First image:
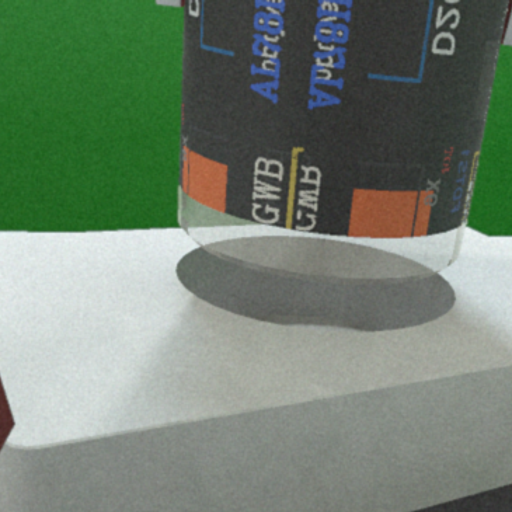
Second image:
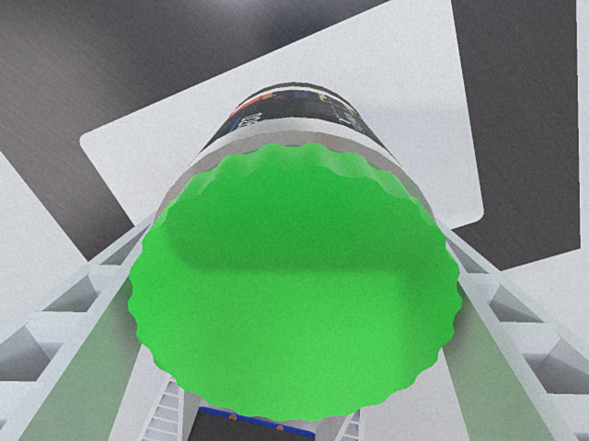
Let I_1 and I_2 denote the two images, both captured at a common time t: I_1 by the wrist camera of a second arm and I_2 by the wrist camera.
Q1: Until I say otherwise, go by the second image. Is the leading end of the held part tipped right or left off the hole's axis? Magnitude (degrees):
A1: 0°
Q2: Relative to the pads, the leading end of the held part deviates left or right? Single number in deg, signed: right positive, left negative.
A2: -1
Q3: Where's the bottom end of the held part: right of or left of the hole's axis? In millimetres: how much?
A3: Left, 0.2 mm
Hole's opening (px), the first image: (318, 276)
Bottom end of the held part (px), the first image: (320, 238)
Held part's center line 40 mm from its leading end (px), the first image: (342, 44)
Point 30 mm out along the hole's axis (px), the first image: (331, 141)
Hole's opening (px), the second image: (295, 165)
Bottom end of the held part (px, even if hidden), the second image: (294, 172)
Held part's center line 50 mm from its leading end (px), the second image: (294, 241)
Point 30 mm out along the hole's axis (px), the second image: (294, 195)
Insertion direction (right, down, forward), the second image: [0.01, -0.46, 0.89]
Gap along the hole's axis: 8.9 mm
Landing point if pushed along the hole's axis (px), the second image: (294, 165)
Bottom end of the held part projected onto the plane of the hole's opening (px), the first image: (317, 276)
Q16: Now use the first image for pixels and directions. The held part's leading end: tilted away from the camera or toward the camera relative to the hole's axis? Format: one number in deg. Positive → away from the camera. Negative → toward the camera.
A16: 0
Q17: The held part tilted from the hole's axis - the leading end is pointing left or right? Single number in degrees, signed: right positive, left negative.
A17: 0
